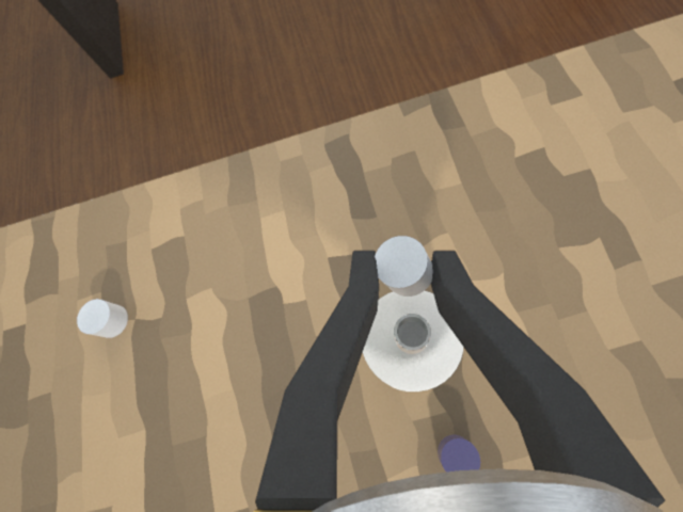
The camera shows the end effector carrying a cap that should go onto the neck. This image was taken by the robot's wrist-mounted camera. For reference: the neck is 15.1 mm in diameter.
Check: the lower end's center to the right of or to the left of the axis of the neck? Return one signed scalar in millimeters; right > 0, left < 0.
-0.2
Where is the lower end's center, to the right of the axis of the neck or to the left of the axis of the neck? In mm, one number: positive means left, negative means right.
+0.2
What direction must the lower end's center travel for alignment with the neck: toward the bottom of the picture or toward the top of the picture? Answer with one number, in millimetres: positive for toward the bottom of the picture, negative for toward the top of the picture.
+23.8
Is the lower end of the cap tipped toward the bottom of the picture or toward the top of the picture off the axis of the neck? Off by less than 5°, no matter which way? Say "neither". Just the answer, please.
neither
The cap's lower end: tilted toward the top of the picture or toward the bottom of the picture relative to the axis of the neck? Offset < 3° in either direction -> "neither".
neither
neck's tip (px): [412, 331]
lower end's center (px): [408, 272]
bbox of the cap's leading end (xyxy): [385, 249, 433, 296]
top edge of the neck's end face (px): [411, 313]
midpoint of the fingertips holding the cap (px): [402, 264]
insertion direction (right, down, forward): [0.14, 0.32, 0.94]
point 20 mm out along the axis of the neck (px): [413, 323]
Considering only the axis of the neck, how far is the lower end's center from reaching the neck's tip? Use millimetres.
Can't tell exactly when looking along the axis: about 0 to 15 mm. A look from the side would settle it.
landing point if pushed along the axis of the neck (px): [408, 275]
